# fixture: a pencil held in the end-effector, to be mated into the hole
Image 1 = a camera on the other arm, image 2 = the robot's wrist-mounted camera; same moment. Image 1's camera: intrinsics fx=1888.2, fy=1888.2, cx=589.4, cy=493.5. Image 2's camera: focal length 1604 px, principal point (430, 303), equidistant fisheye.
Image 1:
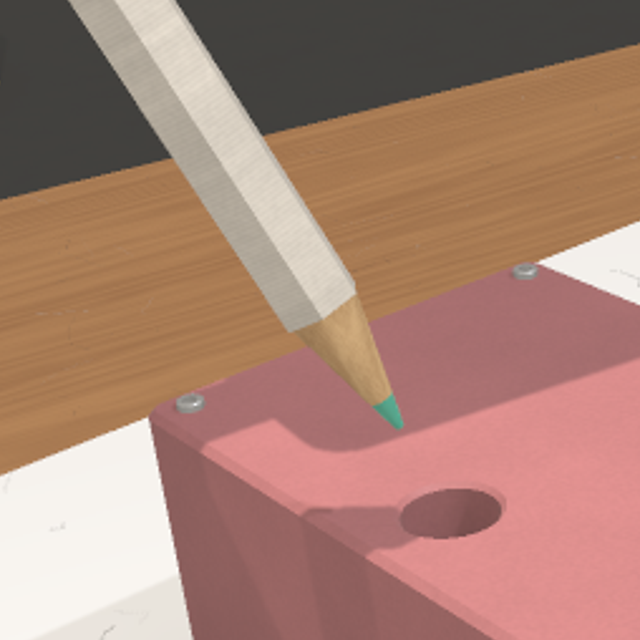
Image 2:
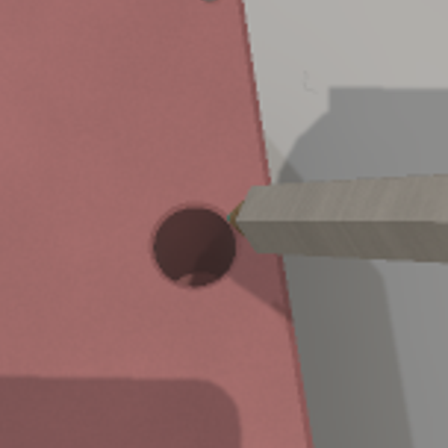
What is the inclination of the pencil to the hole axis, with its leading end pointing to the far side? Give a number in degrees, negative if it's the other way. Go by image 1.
-7
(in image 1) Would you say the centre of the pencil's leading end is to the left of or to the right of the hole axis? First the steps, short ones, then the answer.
Leading end at (400, 427), hole at (450, 509)
Gap along the axis ≈ 13.9 mm
Pushed straight in, it lands at (412, 523)
Its miss has a component of 39.4 px left
Scale that way ≈ 7.83 px/mm
Offset = 39.4 / 7.83 = 5.0 mm
So: Left
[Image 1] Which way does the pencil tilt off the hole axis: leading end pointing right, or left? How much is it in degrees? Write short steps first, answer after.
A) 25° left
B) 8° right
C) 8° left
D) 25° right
Leading end at (400, 427)
50 mm back along its center line: (171, 75)
If it were straight, that would be at (350, 28)
The difference has a component of 187.3 px left
At about 9.0 px/mm, that's 187.3 / 9.0 = 20.8 mm
Its back end leans asin(20.8 / 50) = 25° that way, so its leading end points right
So: D
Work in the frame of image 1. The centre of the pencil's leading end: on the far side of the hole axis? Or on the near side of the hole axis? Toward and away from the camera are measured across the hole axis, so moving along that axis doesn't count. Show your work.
Image 1: leading end at (400, 427), hole at (450, 509)
Image 2: leading end at (229, 218), hole at (194, 245)
Let g be the gap along the axis, d the offset away from image 1's camera, and s the offset to the right in image 1
s ≈ -5.0 mm
In image 1 it looks 10.7 mm out along the axis: 0.87 g + 0.5 d + 0.01 s = 10.7
In image 2 it looks 3.6 mm out along the axis: 0.29 g - 0.83 d + 0.49 s = 3.6
Solving: g = 13.8 mm, d = -2.5 mm
So: Near side
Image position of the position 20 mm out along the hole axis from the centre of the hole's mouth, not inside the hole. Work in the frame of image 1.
(434, 369)
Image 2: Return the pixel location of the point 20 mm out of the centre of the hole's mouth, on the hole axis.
(191, 206)
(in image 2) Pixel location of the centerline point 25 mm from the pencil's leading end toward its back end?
(289, 217)
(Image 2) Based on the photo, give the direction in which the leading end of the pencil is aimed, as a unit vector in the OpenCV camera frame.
[-0.44, -0.05, 0.90]
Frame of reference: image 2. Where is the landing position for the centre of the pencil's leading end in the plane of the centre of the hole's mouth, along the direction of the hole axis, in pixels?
(230, 244)
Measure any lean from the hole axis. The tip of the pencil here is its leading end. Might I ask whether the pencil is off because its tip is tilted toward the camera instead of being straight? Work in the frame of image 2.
No
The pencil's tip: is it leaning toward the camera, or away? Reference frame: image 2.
away
